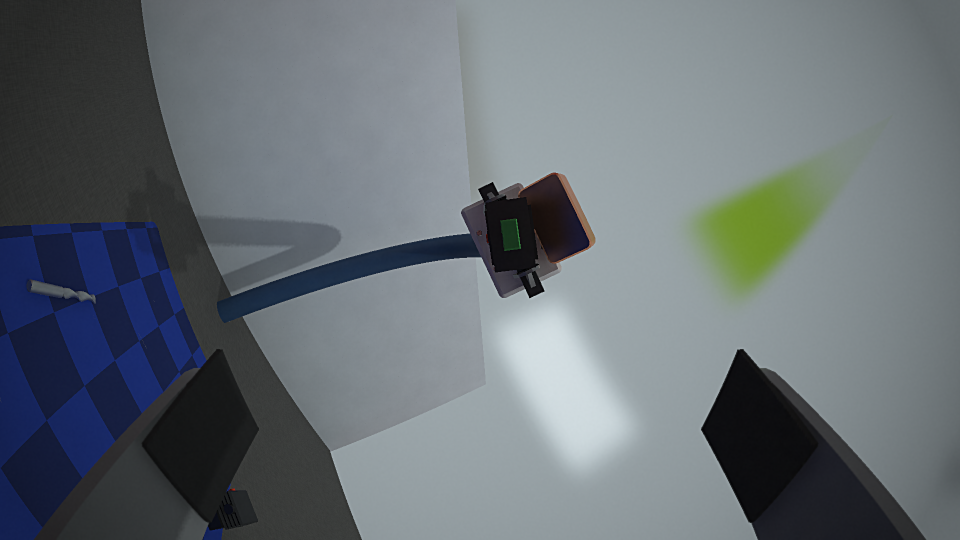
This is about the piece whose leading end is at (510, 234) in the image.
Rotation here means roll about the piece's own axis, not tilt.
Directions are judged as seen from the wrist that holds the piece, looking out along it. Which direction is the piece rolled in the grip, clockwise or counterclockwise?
counterclockwise
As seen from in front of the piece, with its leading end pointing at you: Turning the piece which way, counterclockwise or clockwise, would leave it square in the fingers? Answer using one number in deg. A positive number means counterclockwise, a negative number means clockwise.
17.5
